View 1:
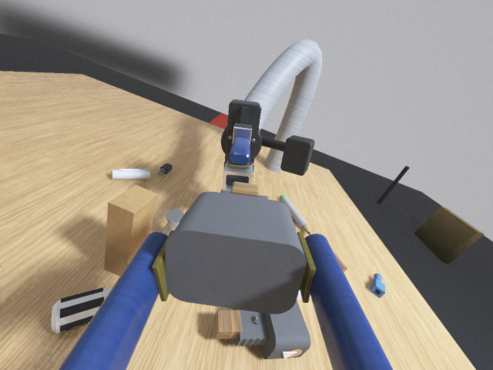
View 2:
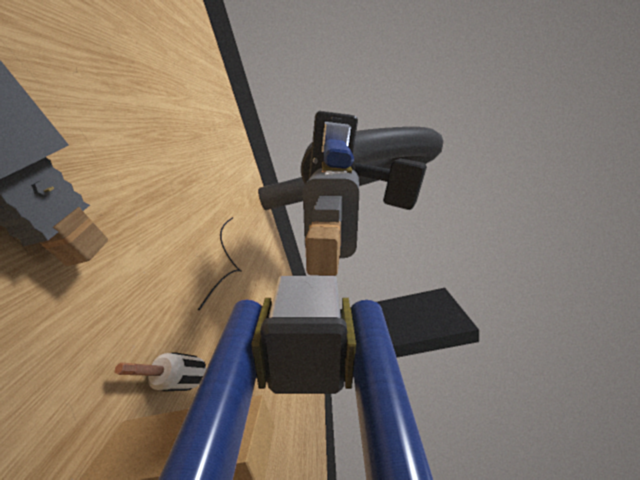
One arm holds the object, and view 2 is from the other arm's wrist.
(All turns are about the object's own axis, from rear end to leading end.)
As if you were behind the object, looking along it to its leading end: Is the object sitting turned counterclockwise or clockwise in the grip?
clockwise
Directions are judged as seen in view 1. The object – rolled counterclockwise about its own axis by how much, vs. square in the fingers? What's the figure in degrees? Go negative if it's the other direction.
-7
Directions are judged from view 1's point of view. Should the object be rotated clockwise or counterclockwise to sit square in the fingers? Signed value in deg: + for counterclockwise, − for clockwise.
+7
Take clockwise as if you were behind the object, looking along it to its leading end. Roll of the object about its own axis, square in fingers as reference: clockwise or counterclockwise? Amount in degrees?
7 degrees clockwise
